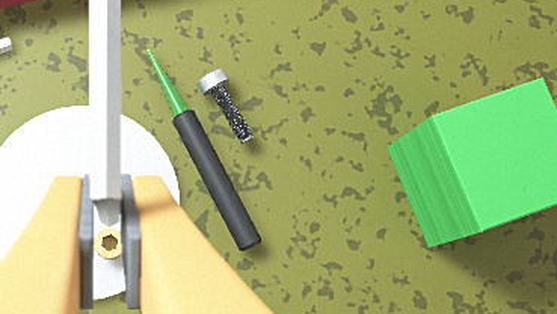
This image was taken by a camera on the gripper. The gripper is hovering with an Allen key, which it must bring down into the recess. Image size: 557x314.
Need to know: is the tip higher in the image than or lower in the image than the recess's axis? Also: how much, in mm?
lower, 3.9 mm
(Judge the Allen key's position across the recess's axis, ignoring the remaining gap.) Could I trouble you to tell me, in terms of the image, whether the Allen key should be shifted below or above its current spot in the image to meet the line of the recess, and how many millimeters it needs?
Above, 3.9 mm
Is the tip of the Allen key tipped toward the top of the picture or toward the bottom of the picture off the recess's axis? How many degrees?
up, 5 degrees
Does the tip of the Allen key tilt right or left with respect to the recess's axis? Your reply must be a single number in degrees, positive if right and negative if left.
+1
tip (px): x=109, y=217
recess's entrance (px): x=109, y=242
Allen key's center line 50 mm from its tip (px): x=107, y=200
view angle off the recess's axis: 7 degrees
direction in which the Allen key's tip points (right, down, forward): [0.02, 0.08, 1.00]
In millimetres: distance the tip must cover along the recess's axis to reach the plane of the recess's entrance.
Hard to tell when looking along the axis: about 78 to 108 mm. A look from the side would settle it.
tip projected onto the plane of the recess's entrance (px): x=107, y=253
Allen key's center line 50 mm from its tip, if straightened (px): x=111, y=178
